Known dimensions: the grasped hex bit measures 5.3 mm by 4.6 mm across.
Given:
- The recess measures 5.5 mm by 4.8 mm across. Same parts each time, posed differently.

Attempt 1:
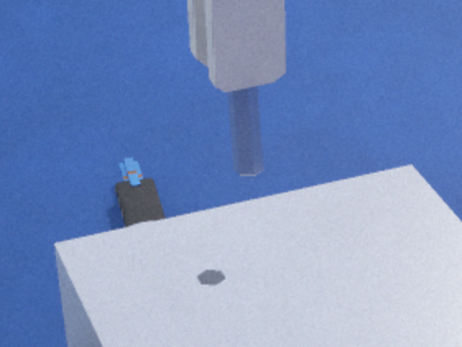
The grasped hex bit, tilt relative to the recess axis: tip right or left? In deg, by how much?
2 deg right
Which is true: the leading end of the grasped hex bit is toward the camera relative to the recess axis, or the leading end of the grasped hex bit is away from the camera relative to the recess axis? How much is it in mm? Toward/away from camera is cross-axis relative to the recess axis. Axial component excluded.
0.7 mm away
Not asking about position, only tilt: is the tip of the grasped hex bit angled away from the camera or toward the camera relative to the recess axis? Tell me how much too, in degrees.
7 deg toward
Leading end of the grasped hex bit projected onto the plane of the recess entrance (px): [253, 272]

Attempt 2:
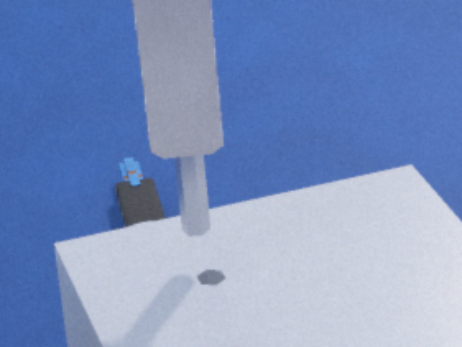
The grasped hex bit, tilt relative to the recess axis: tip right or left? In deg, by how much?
2 deg right
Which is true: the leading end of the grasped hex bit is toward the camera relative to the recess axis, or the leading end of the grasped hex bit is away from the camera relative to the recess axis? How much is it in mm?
6.5 mm away
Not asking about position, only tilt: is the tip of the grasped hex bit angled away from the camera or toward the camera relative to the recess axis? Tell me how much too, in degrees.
2 deg toward
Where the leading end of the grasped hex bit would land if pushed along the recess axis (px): [198, 258]

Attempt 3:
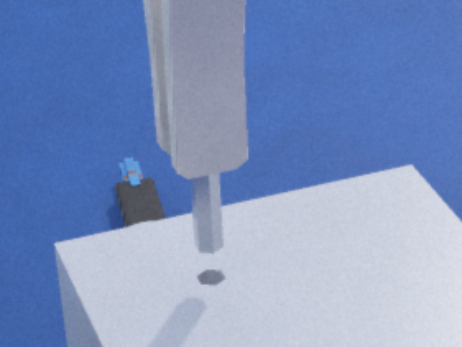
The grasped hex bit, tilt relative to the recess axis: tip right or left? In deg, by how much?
0 deg
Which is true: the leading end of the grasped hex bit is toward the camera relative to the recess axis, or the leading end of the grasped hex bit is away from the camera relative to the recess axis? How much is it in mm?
0.0 mm
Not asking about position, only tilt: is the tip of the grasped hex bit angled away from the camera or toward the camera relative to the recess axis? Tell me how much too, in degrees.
0 deg
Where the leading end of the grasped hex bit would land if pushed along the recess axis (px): [211, 277]

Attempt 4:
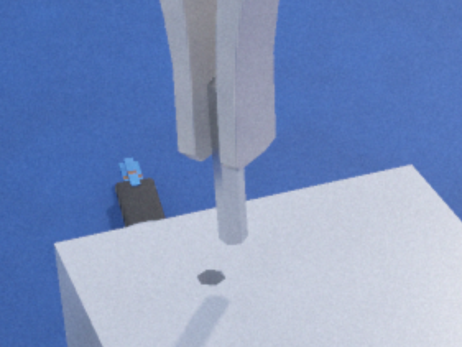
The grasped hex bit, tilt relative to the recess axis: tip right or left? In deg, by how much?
1 deg right
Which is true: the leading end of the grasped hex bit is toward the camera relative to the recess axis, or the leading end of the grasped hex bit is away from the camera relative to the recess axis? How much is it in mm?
1.2 mm away
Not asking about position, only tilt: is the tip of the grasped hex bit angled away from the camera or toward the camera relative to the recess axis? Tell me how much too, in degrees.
2 deg away
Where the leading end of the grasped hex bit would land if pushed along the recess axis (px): [235, 272]
